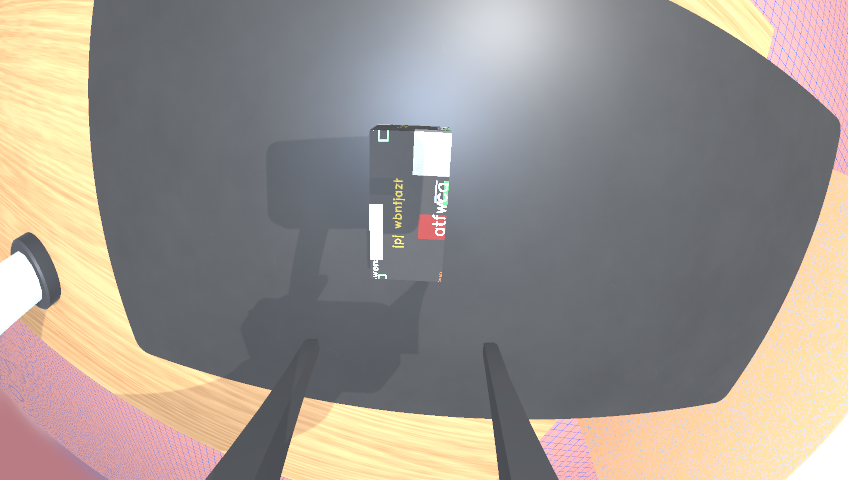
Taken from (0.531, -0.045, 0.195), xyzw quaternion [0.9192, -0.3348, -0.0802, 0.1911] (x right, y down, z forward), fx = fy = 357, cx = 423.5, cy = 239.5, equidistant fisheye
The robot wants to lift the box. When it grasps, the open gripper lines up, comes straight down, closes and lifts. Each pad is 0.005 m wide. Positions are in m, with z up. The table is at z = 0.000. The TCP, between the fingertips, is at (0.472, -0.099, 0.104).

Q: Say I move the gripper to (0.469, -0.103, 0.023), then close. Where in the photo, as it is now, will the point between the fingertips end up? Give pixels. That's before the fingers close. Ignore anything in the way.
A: (410, 253)

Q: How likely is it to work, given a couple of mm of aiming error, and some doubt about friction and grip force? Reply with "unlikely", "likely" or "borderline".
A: likely

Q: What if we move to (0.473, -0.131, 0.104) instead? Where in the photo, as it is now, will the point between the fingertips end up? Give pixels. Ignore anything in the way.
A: (458, 394)

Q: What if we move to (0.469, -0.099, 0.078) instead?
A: (397, 308)

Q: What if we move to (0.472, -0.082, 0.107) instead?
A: (362, 320)

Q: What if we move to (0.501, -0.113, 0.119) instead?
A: (501, 358)
